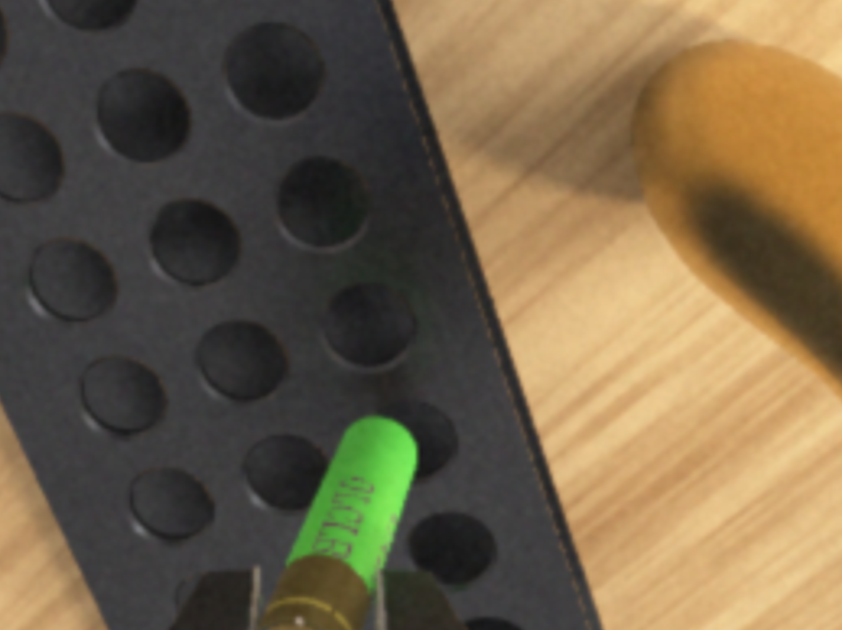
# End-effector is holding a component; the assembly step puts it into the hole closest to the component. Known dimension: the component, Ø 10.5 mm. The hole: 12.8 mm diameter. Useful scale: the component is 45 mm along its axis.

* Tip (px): (379, 450)
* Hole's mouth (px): (410, 443)
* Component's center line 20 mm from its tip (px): (348, 531)
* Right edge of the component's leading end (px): (415, 455)
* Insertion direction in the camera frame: [0.10, -0.31, 0.95]
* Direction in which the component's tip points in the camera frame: [0.24, -0.29, 0.93]

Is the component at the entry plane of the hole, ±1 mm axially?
No
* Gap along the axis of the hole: 10 mm
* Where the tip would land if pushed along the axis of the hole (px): (382, 414)

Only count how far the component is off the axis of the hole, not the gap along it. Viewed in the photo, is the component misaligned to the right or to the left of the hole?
Left

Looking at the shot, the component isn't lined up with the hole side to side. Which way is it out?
Left

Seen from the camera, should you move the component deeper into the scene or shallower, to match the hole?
Deeper

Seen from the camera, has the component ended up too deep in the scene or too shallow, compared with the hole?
Too shallow

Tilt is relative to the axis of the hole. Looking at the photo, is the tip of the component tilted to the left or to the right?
To the right.
